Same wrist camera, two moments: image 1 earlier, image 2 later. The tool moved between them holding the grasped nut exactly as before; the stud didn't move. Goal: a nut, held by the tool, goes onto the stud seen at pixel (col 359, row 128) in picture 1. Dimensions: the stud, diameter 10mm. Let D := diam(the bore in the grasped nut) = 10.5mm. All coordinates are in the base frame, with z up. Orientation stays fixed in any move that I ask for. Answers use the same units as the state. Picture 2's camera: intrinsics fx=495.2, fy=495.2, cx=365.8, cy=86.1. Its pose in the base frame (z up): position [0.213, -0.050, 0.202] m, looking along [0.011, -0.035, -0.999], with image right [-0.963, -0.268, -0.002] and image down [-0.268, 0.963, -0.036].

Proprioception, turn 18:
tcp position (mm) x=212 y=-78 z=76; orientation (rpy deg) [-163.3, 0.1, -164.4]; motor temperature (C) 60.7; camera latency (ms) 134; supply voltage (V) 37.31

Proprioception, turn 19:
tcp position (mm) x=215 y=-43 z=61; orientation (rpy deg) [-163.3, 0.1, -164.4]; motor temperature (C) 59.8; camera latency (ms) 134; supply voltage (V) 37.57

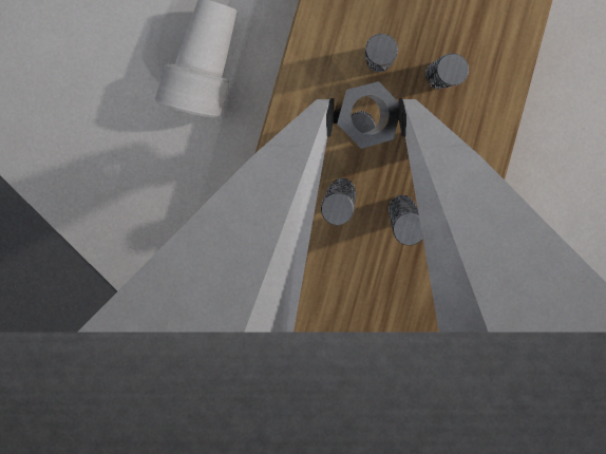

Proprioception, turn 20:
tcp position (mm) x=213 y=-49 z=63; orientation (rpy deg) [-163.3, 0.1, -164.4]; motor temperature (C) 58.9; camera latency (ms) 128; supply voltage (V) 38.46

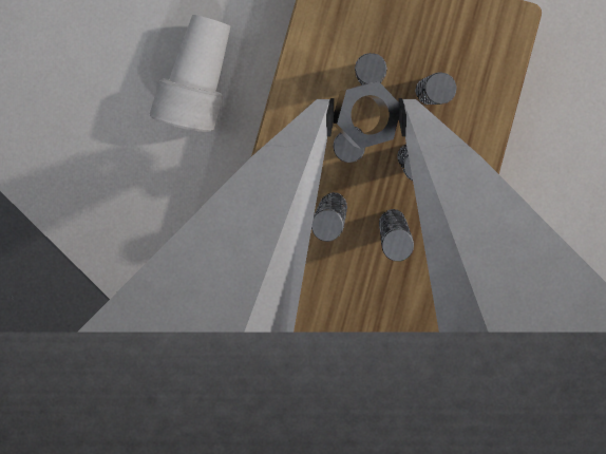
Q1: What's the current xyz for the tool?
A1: x=213 y=-49 z=63
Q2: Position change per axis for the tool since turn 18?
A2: x=1 y=29 z=-13
